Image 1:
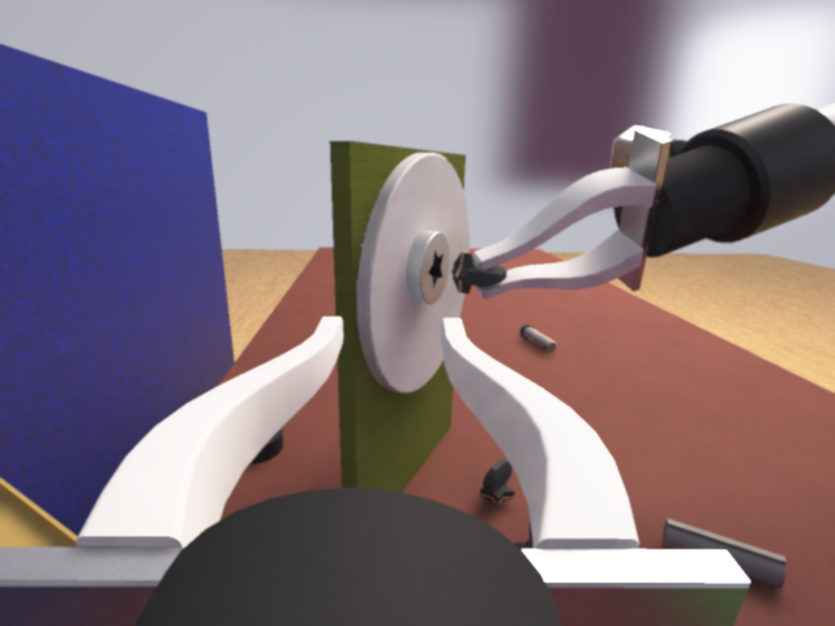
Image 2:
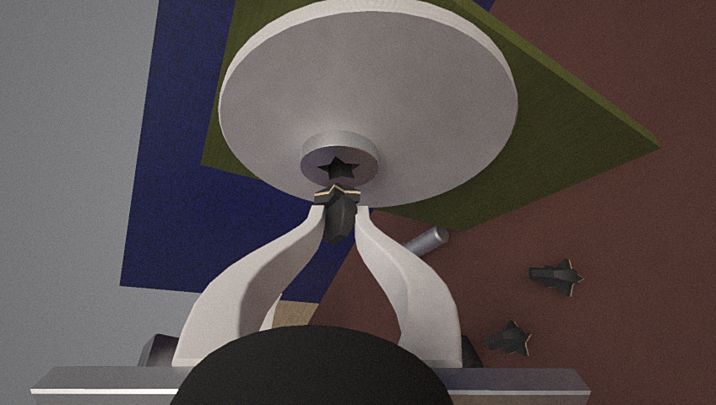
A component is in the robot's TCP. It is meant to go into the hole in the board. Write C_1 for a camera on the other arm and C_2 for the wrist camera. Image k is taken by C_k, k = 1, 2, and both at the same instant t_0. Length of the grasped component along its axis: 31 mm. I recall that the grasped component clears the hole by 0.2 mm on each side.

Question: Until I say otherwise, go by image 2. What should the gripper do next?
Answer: It's lined up and straight, so slide it straight in.
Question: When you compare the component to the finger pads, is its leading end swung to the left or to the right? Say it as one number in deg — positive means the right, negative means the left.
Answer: 0
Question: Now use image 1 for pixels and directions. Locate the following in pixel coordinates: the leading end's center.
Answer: [454, 270]
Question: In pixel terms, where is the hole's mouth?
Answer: [436, 268]
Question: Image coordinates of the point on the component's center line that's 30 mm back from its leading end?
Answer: [501, 276]
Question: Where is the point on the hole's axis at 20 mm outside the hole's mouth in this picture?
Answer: [466, 272]
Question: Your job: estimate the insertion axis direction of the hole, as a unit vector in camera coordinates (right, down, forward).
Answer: [-0.90, -0.15, 0.40]
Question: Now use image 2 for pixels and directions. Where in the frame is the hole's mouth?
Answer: [339, 169]
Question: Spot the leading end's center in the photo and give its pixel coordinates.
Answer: [338, 187]
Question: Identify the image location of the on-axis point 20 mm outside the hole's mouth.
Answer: [338, 200]
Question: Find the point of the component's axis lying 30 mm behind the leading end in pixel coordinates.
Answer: [337, 237]
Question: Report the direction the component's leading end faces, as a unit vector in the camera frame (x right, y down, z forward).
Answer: [0.00, -0.89, 0.46]
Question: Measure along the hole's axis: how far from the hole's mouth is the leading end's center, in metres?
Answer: 0.0118 m
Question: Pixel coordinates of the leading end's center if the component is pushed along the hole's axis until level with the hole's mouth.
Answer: [339, 169]
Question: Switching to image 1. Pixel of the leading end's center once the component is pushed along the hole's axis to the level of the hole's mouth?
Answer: [436, 268]
